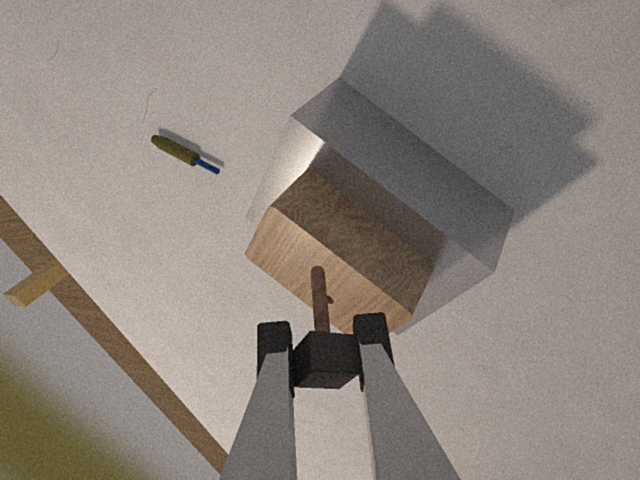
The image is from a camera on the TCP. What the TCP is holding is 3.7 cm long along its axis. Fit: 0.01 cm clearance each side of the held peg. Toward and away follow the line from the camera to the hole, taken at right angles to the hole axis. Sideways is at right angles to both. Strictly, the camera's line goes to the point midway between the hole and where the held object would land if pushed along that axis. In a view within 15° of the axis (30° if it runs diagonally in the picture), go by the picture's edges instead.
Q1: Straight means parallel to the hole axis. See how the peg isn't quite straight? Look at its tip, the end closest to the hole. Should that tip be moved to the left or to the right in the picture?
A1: Right

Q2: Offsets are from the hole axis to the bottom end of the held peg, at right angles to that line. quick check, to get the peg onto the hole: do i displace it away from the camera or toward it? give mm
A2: away from the camera, 32 mm

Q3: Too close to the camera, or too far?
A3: Too close.
